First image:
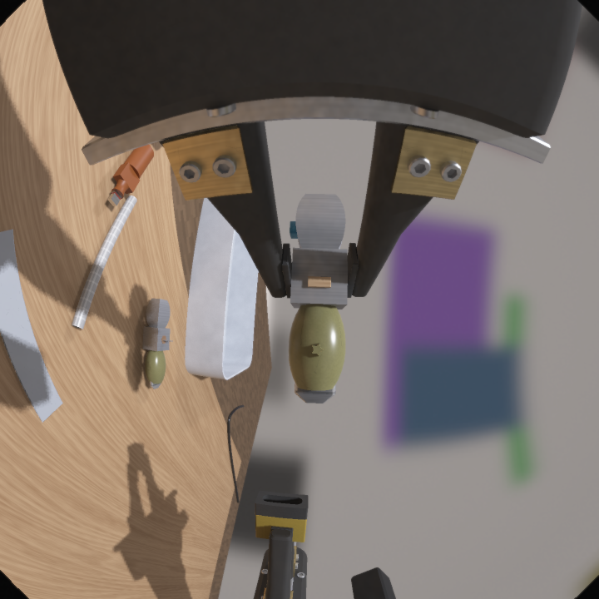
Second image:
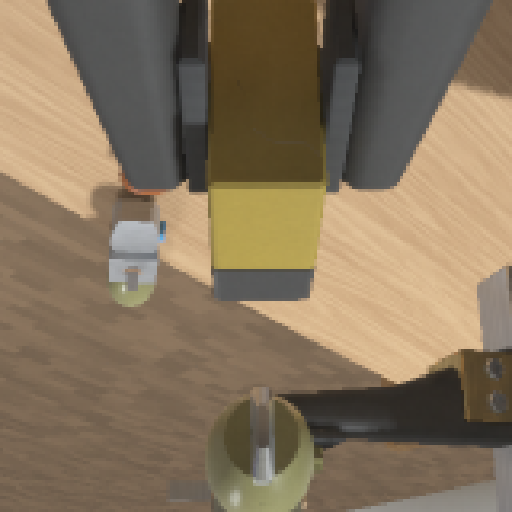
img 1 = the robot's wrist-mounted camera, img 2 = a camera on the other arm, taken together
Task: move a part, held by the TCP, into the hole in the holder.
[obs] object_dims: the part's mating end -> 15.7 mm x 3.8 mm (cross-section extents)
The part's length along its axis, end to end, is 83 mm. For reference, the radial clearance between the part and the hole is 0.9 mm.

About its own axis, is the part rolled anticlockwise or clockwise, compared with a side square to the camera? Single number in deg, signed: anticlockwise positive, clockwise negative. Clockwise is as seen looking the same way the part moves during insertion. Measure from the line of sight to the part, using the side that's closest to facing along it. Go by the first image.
1

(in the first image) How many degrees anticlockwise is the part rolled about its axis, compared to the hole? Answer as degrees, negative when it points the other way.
-1

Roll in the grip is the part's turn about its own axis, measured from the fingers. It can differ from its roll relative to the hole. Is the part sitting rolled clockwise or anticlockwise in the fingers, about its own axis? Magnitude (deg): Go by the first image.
0 degrees

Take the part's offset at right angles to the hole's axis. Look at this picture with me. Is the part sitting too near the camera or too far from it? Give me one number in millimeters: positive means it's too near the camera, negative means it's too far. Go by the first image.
+1.5 mm

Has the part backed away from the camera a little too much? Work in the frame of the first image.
No

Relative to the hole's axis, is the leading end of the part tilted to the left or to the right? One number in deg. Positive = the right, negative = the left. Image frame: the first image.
1

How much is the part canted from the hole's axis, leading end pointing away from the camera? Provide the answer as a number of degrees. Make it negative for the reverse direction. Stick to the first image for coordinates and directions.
0

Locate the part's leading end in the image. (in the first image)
[314, 402]

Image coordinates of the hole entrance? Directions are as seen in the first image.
[282, 499]

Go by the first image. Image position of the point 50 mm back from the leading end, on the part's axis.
[319, 273]

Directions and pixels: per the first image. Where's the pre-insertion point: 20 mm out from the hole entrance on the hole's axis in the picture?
[284, 464]

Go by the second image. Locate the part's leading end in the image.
[263, 426]

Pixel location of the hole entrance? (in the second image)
[260, 210]

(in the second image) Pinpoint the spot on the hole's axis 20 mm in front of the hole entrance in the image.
[257, 285]

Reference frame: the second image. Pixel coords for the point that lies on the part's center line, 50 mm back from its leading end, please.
[255, 493]

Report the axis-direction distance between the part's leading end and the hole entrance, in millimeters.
49.2 mm

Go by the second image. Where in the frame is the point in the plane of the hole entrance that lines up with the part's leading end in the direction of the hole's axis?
[273, 294]

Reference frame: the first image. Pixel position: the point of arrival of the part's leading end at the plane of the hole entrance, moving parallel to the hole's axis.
[306, 503]
